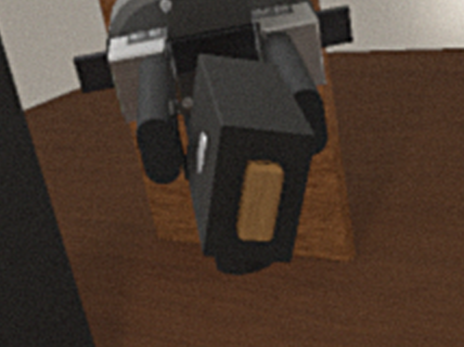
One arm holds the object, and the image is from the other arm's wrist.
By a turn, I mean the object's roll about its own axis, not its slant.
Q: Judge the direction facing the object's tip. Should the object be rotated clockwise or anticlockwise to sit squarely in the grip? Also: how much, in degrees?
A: anticlockwise, 19 deg

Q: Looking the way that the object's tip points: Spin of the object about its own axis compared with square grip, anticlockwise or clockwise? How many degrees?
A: anticlockwise, 19 deg

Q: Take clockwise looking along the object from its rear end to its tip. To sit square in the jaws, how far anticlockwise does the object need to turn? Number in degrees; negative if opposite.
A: -19
